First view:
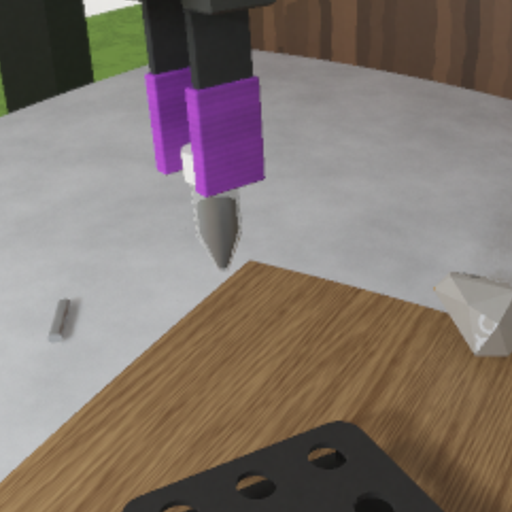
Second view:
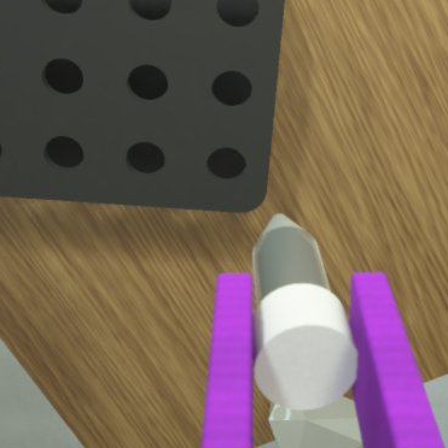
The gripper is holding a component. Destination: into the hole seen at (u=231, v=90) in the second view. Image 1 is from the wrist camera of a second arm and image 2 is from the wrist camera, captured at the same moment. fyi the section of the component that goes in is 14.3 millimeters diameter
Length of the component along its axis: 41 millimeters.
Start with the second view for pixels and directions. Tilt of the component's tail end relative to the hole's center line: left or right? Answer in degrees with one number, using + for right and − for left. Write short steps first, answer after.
Tip at [279, 220]
30 mm back along its center line: [297, 316]
If it were straight, that would be at [286, 318]
The difference has a component of 10.9 px right
At about 5.5 px/mm, that's 10.9 / 5.5 = 2.0 mm
Its tail end leans asin(2.0 / 30) = 4° that way, so its tip points left
Answer: 4
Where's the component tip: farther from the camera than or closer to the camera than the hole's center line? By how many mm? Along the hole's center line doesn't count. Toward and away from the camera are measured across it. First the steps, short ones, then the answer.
The second view: tip at [279, 220], hole at [231, 90]
The first view: tip at [223, 269], hole at [256, 484]
Let g be the gap along the axis, d the offset away from the second view's camera, and s the offset to the right in the second view
s ≈ 14.2 mm
In the second view it looks 29.1 mm out along the axis: 0.37 g + 0.92 d - 0.08 s = 29.1
In the first view it looks 68.6 mm out along the axis: 0.71 g + 0.38 d + 0.59 s = 68.6
Solving: g = 85.7 mm, d = -1.6 mm
Answer: 1.6 mm closer
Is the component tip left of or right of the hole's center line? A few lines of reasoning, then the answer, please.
Tip at [279, 220], hole at [231, 90]
Gap along the axis ≈ 85.6 mm
Pushed straight in, it lands at [269, 86]
Its miss has a component of 37.4 px right
Scale that way ≈ 2.62 px/mm
Offset = 37.4 / 2.62 = 14.3 mm
Answer: Right
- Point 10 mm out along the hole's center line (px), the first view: [256, 465]
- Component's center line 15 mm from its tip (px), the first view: [218, 226]
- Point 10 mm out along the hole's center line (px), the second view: [230, 100]
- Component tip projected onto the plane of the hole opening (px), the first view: [232, 464]
